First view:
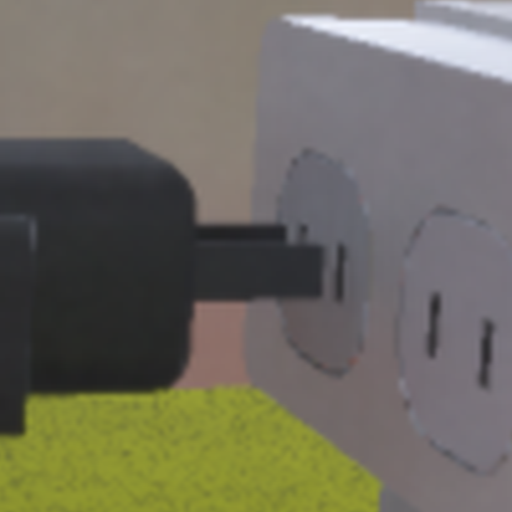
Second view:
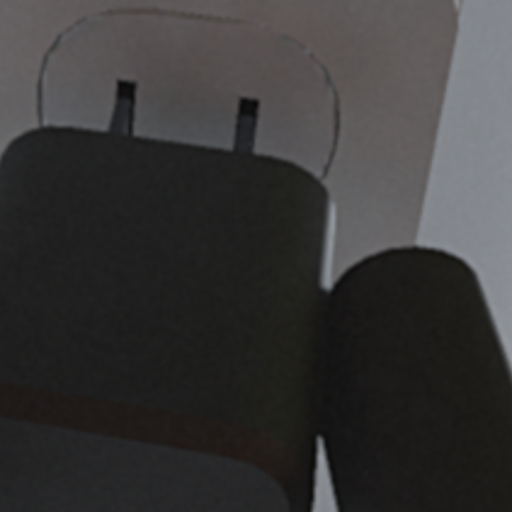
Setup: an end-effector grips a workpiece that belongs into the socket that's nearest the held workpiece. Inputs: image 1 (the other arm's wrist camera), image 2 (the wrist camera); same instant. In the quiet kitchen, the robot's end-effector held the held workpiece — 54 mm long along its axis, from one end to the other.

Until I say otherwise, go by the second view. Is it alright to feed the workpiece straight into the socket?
Yes. It's lined up and straight, so guide it straight in.
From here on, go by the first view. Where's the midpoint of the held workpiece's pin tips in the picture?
[303, 260]
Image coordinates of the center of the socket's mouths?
[320, 262]
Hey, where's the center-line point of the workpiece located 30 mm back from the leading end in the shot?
[54, 262]
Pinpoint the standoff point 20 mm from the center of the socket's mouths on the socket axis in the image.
[157, 264]
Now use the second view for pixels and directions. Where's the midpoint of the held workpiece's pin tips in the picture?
[183, 130]
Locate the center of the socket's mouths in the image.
[185, 116]
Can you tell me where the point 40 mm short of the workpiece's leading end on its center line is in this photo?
[124, 409]
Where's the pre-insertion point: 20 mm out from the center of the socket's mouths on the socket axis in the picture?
[159, 237]
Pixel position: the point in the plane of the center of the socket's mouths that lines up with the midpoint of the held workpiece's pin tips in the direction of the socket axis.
[185, 118]
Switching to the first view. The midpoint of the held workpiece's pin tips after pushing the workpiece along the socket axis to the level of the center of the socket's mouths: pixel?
[320, 260]
